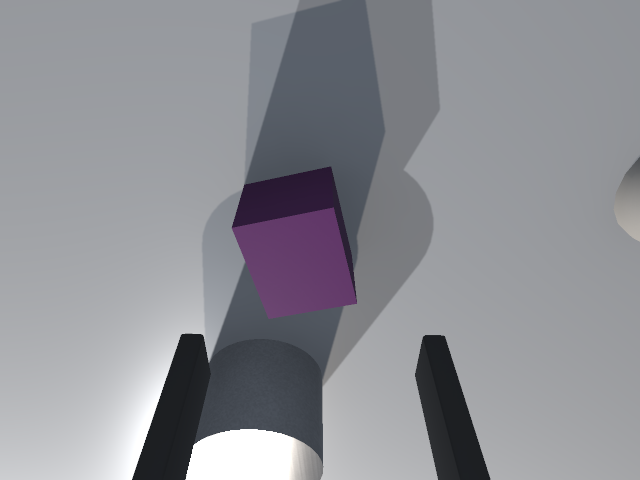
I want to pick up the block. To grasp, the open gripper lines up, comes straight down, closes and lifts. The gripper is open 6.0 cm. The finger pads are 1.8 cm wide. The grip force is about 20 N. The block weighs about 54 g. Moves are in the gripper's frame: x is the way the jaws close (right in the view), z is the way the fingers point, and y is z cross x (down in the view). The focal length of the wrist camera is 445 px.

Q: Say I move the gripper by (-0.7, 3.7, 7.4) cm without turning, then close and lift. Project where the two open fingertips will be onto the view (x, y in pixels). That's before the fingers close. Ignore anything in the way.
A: (234, 284) and (361, 285)

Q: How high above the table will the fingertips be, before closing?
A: 0.8 cm

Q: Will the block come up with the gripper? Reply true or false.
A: false

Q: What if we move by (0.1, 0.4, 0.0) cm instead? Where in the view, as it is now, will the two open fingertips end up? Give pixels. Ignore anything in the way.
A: (214, 361) and (421, 362)

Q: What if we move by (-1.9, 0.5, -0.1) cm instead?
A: (142, 366) and (350, 367)

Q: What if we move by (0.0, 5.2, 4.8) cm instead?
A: (245, 348) and (381, 349)

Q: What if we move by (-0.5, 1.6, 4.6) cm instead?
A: (222, 289) and (376, 290)

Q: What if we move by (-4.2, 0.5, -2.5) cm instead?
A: (19, 444) and (264, 445)

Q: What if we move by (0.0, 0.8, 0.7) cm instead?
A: (215, 354) and (410, 355)
